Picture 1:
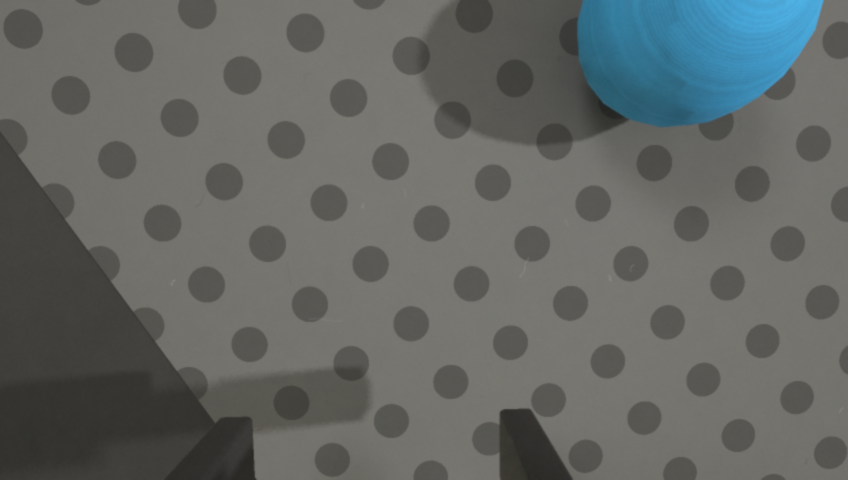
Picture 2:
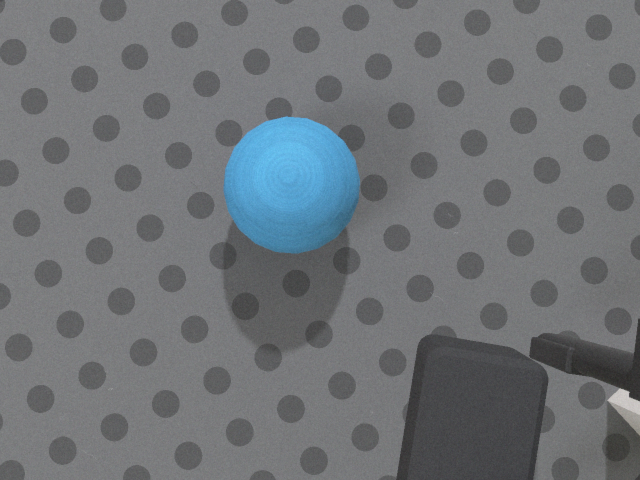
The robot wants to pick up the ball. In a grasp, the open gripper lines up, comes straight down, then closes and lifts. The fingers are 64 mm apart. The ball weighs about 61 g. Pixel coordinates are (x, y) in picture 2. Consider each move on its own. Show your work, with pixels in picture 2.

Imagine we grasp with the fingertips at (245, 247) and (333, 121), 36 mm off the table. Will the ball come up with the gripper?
Way in: clear.
The fingers overlap it by 22 mm from their tips.
Width at the pads: 55 mm
Once gripped, the pads press on it about 10° from head-on.
Weight: about 61 g
Center of mass: (291, 185), 0 mm horizontally from the middle of where it's gripped
The pads can hold that.
Answer: Yes.

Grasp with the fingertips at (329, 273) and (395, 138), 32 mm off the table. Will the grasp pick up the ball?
Way in: clear.
The fingers overlap it by 15 mm from their tips.
They only catch its edge, so the first finger pushes it aside.
Answer: No.

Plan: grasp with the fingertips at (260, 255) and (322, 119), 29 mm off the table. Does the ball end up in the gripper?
Way in: clear.
The fingers overlap it by 29 mm from their tips.
Width at the pads: 57 mm
Once gripped, the pads press on it head-on.
Weight: about 61 g
Center of mass: (291, 185), 1 mm horizontally from the middle of where it's gripped
The pads can hold that.
Answer: Yes

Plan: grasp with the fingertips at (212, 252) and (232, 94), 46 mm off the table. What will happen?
Way in: clear.
The fingers overlap it by 5 mm from their tips.
They meet a corner or a slope.
That's too steep for friction to hold.
Answer: It slips out as the fingers close.

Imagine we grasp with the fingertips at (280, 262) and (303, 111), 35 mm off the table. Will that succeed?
Way in: clear.
The fingers overlap it by 22 mm from their tips.
Width at the pads: 55 mm
Once gripped, the pads press on it about 10° from head-on.
Weight: about 61 g
Center of mass: (291, 185), 1 mm horizontally from the middle of where it's gripped
The pads can hold that.
Answer: Yes

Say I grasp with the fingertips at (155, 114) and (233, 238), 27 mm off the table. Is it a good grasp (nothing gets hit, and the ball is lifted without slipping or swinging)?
Way in: a finger hits the ball at (250, 225).
Answer: No

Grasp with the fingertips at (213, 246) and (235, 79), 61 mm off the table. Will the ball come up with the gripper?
Way in: clear.
Between the pads: nothing. They close 8 mm short of it.
Answer: No.

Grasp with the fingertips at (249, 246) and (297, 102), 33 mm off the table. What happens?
Way in: clear.
The fingers overlap it by 25 mm from their tips.
Width at the pads: 56 mm
Once gripped, the pads press on it about 10° from head-on.
Weight: about 61 g
Center of mass: (291, 185), 8 mm horizontally from the middle of where it's gripped
The pads can hold that.
Answer: It's held firmly, and lifts cleanly.
